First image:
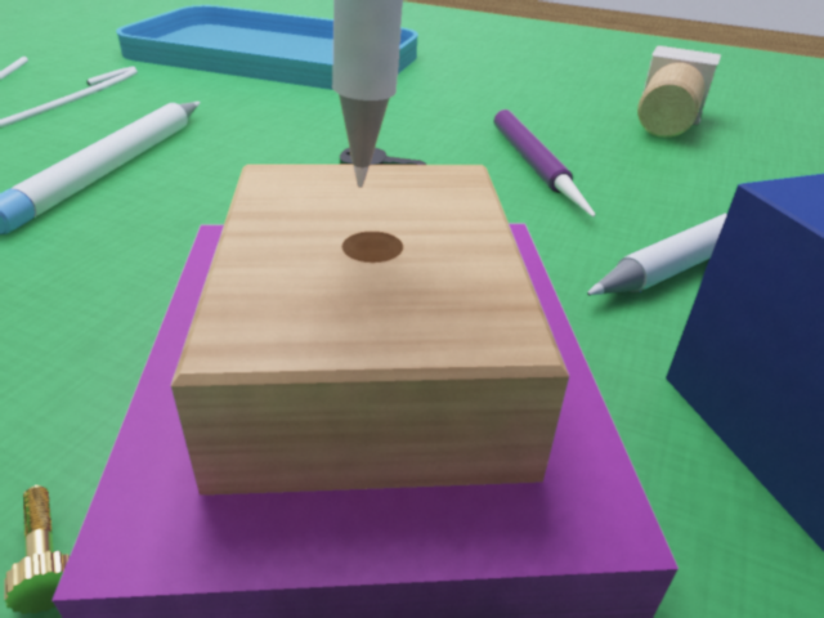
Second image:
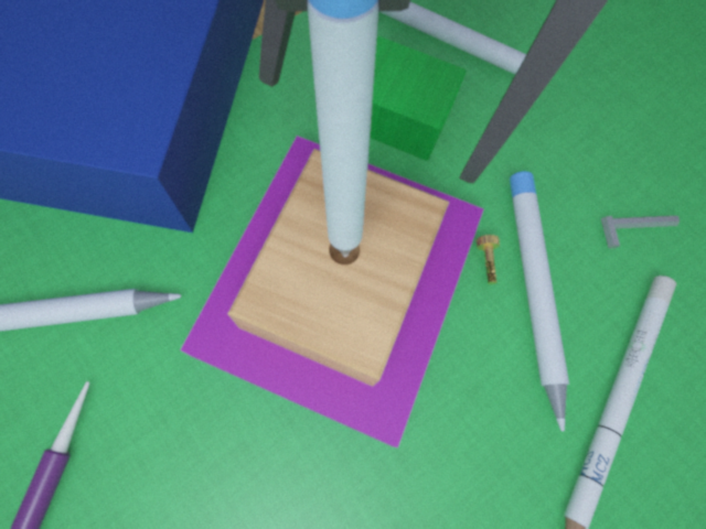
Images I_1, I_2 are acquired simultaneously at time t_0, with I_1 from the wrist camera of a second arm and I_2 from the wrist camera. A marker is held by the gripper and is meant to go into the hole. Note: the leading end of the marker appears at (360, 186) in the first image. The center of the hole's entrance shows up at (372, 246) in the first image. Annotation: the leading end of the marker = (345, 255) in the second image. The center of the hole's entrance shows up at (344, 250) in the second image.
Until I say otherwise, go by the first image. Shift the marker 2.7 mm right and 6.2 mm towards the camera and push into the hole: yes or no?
No. Tilt the marker's back end 3 degrees left, pivoting on its leading end. Then make that move, and slide it straight in.
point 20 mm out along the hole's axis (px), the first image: (372, 162)
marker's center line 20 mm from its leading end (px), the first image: (364, 96)
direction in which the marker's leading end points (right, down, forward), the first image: [-0.09, 0.80, 0.60]
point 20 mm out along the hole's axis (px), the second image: (346, 232)
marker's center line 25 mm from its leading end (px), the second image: (345, 230)
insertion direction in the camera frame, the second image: [-0.04, 0.34, 0.94]
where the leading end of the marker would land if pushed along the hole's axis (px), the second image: (344, 264)
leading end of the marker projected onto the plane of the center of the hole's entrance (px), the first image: (360, 232)
